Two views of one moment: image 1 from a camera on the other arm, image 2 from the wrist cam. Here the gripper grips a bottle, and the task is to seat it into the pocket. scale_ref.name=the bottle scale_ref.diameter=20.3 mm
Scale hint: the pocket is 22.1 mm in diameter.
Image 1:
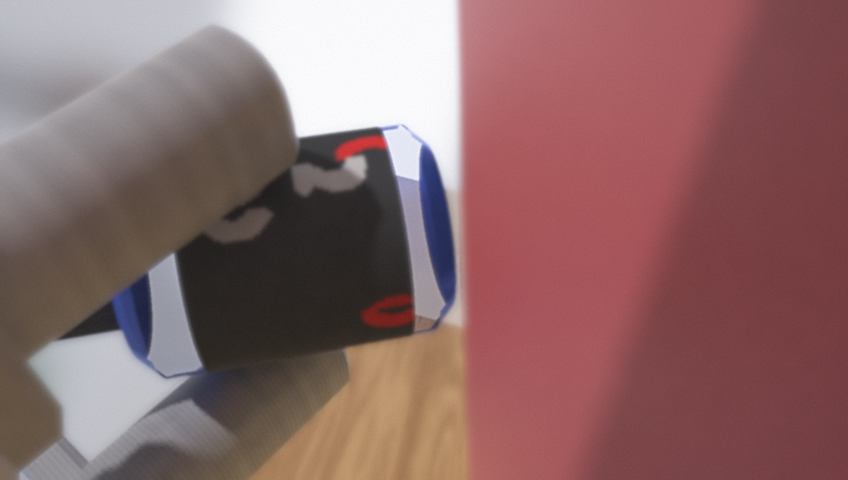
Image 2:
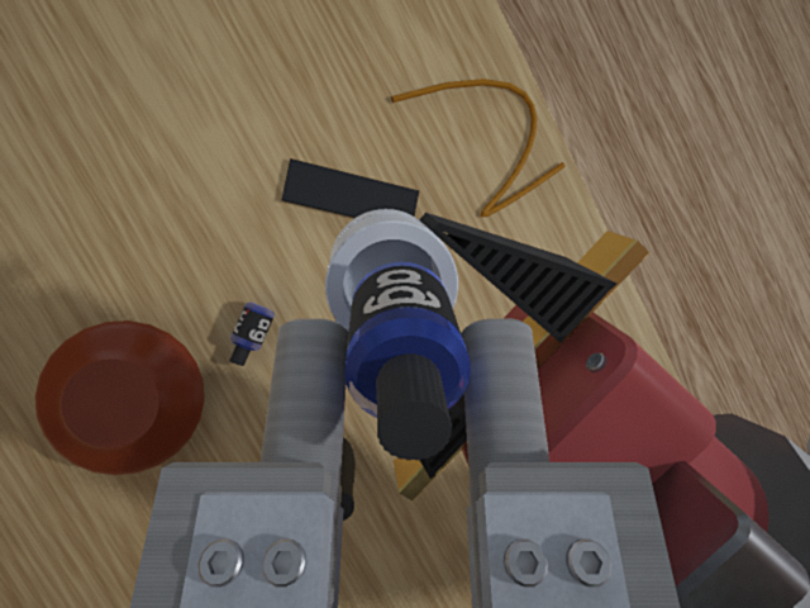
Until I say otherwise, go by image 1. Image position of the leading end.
(436, 224)
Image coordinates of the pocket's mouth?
(492, 218)
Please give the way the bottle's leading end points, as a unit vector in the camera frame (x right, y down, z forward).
[0.98, -0.16, 0.15]
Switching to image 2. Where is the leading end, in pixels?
(400, 303)
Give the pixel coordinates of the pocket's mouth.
(392, 288)
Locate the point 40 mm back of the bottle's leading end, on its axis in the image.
(414, 428)
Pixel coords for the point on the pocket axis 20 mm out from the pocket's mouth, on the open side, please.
(401, 317)
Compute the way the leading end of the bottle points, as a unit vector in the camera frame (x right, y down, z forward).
[-0.06, -0.42, 0.90]
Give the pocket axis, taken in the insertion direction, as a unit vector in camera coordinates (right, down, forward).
[-0.11, -0.30, 0.95]
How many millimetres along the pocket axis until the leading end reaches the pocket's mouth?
5.9 mm
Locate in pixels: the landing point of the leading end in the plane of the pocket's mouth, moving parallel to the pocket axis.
(397, 295)
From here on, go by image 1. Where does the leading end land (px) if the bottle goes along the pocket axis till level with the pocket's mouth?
(496, 223)
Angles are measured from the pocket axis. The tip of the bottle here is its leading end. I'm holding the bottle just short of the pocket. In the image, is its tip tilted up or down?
Up
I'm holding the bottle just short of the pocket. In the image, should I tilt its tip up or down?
Down
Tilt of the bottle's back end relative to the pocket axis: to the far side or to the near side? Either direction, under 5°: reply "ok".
ok
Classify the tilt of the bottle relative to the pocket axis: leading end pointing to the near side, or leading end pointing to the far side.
Far side
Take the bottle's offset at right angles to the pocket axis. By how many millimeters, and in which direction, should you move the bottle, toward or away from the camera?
2.0 mm away from the camera
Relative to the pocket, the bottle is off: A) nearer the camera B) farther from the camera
A
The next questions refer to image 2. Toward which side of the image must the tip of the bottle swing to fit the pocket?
Left
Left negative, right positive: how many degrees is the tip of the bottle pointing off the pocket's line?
5°
